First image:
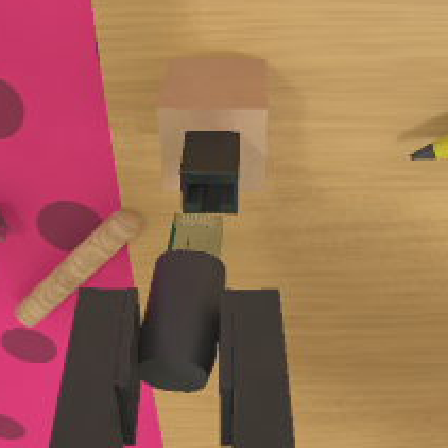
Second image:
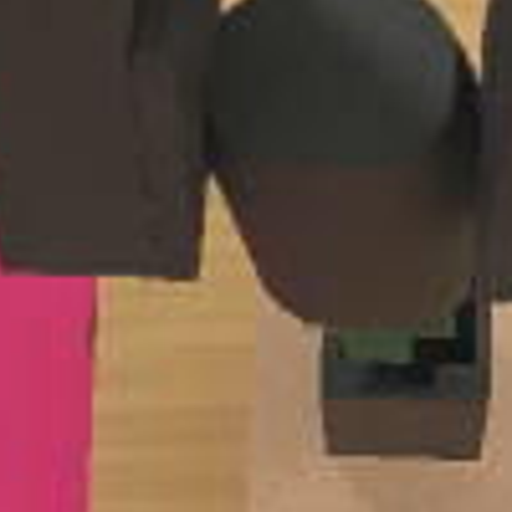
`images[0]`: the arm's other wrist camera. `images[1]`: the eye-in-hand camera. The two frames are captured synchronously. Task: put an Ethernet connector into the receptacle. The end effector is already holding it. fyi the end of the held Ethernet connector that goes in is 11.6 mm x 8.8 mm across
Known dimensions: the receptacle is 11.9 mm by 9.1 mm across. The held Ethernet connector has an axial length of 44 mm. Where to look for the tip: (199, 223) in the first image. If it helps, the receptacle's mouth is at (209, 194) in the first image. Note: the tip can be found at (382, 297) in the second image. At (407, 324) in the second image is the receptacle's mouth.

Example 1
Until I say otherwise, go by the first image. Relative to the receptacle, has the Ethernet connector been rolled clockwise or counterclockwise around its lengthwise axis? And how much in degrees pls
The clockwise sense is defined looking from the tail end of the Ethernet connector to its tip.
clockwise, 1°
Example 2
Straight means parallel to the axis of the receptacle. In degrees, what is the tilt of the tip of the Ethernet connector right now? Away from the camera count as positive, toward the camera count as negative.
-4°
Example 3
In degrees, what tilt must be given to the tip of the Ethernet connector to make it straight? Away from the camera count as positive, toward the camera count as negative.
+4°
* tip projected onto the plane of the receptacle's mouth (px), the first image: (201, 198)
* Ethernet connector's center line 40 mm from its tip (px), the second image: (336, 96)
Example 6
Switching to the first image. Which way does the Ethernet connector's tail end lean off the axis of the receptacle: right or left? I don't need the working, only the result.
left
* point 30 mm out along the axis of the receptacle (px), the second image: (410, 176)
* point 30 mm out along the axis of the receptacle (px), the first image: (201, 281)
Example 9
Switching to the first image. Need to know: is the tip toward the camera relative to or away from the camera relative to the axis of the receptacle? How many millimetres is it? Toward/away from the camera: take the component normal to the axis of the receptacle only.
away, 1.5 mm
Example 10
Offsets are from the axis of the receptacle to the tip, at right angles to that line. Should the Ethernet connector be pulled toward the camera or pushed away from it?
pulled
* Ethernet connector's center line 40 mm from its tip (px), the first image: (175, 361)
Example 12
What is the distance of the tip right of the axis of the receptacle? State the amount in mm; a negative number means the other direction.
-1.8
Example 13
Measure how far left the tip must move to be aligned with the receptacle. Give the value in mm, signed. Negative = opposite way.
-1.8
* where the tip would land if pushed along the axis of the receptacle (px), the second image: (383, 338)
